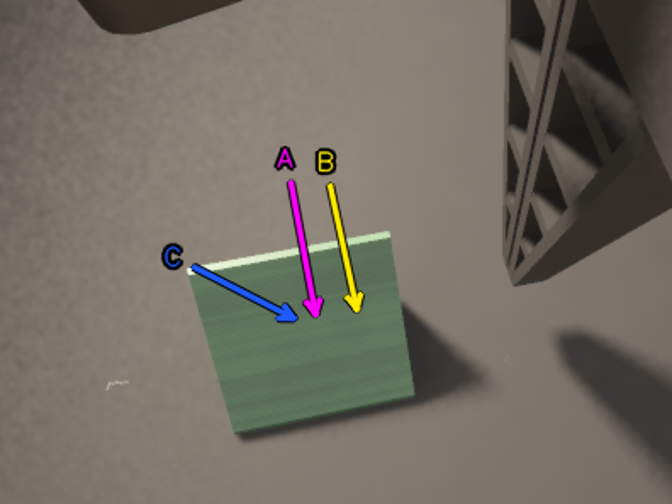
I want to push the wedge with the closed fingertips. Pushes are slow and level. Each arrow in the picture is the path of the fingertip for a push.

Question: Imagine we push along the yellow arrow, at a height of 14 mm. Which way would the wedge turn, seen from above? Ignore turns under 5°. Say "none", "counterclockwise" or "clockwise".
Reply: clockwise
